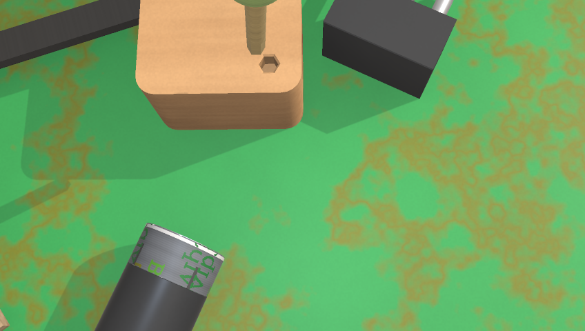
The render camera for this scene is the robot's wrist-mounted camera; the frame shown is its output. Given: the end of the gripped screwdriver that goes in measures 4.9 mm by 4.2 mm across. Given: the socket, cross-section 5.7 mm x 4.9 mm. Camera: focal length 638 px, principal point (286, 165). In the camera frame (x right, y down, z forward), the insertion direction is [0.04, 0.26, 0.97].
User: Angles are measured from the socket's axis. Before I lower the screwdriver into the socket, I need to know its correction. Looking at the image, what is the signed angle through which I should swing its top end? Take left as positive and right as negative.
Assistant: 3°
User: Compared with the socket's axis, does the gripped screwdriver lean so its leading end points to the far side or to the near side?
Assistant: far side
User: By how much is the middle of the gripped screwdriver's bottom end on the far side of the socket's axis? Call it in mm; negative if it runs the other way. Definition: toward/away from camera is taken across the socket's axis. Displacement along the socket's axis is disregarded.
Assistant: -1.9
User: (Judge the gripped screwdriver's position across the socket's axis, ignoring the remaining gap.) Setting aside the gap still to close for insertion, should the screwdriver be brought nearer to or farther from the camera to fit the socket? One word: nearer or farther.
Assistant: farther
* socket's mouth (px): (268, 63)
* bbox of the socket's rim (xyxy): [259, 55, 277, 71]
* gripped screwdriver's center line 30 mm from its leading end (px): (255, 8)
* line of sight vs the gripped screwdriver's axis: 17°
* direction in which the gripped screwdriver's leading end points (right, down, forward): [-0.04, 0.11, 0.99]
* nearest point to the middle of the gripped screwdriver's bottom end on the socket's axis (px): (264, 39)
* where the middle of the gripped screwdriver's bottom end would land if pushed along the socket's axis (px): (260, 71)
